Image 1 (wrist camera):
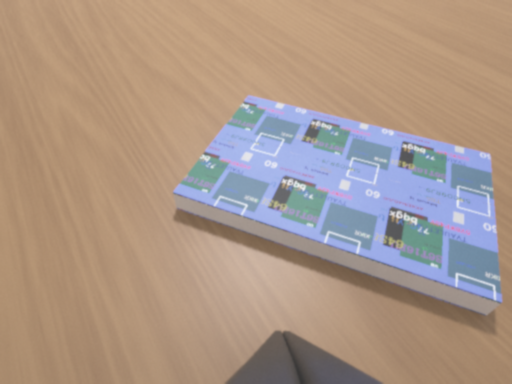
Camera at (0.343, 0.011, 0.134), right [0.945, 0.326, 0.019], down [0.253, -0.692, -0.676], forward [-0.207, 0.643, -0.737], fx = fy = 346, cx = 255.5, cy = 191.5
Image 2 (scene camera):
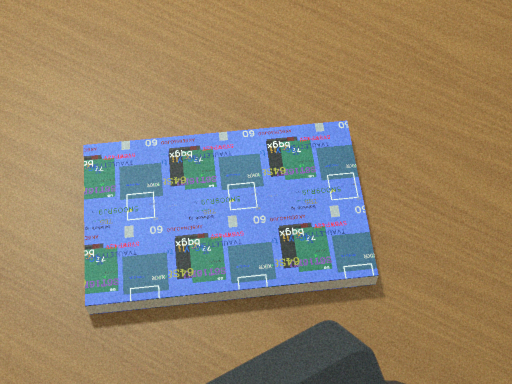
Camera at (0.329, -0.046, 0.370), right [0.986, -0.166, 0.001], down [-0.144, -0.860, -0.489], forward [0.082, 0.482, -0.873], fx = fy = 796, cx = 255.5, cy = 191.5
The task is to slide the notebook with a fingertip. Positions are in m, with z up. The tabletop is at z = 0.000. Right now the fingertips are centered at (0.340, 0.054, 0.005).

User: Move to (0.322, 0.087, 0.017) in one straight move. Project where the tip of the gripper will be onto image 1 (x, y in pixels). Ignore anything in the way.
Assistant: (262, 243)

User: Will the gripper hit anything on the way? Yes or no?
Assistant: No

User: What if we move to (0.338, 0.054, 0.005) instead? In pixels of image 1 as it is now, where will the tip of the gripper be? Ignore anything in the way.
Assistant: (276, 347)

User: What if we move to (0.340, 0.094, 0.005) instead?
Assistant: (307, 258)
